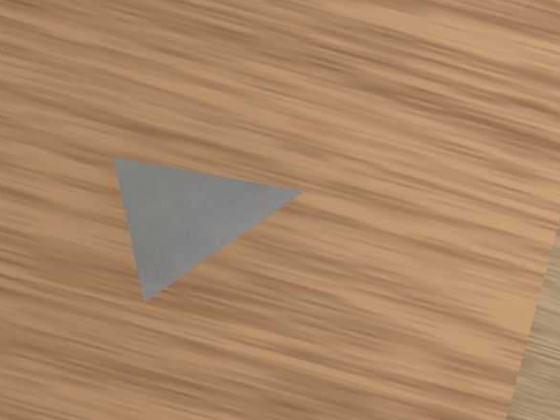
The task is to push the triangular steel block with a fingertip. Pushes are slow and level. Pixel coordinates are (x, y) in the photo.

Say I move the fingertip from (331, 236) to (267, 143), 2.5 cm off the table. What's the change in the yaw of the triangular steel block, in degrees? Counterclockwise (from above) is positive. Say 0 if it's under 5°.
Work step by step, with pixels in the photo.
In the photo, it goes mostly up.
The center of mass is at (189, 217).
The push's line passes right of the center of mass.
Pushing up, right of the center of mass, turns it counterclockwise.
Answer: 37
